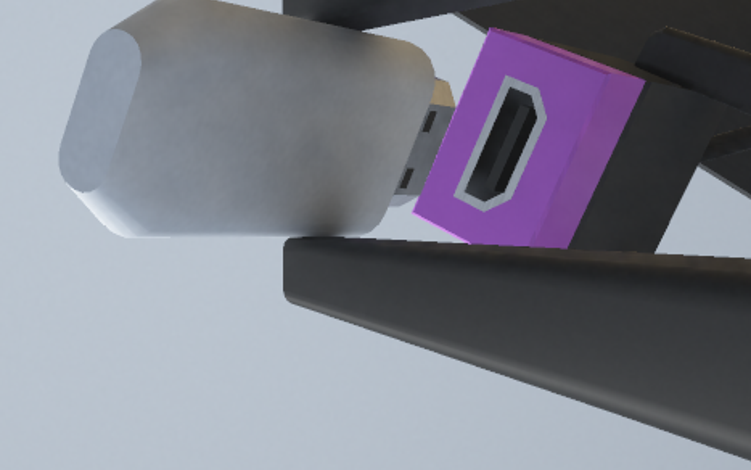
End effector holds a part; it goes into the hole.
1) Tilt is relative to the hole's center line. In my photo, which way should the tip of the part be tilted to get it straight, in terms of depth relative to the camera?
Toward the camera
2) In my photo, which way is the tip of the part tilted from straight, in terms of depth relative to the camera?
Away from the camera
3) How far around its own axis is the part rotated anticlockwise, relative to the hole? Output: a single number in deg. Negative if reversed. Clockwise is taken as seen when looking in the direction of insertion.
1.2
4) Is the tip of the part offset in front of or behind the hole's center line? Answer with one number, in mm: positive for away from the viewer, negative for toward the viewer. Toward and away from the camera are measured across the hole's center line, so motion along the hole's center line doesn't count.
-6
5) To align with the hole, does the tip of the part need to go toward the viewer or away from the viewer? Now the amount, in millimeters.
away, 6 mm
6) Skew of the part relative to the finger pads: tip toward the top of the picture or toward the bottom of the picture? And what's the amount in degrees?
down, 1.1°
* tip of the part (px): (420, 144)
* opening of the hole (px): (503, 147)
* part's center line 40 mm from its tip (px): (169, 118)
